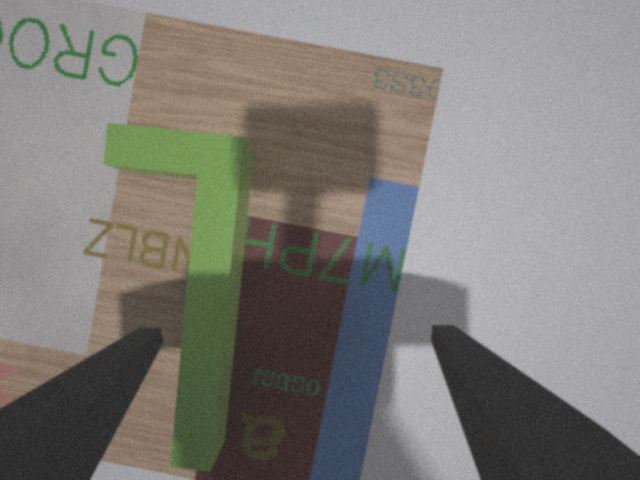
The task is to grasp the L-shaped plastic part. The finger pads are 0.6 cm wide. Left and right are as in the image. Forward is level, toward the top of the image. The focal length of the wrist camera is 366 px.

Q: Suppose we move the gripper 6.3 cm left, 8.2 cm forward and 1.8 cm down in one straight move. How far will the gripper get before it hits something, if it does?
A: All the way

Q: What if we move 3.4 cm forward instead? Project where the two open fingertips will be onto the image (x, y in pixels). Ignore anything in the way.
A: (160, 225) and (432, 221)

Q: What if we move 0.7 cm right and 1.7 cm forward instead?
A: (184, 281) and (455, 278)

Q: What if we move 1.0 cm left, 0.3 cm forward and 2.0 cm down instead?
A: (159, 311) and (388, 308)

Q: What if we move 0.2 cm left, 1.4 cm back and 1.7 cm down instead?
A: (177, 357) and (410, 355)
